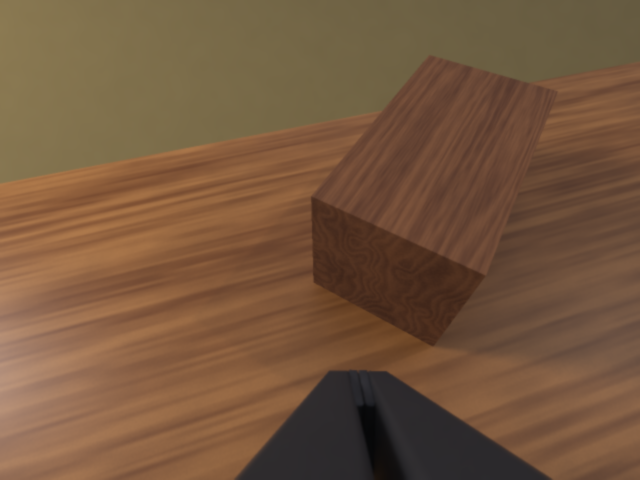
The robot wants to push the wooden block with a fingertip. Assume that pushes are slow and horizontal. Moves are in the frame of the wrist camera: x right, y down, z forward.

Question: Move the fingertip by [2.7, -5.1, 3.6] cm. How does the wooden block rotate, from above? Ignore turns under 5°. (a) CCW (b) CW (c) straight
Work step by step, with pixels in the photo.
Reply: The push goes from [357, 400] to [419, 221].
In the photo, it goes mostly up.
The center of mass is at [431, 190]. Projected to the push's height, it's at [445, 151].
The push's line passes through the center of mass.
Pushing up, through the center of mass, slides it with almost no turn.
Answer: c
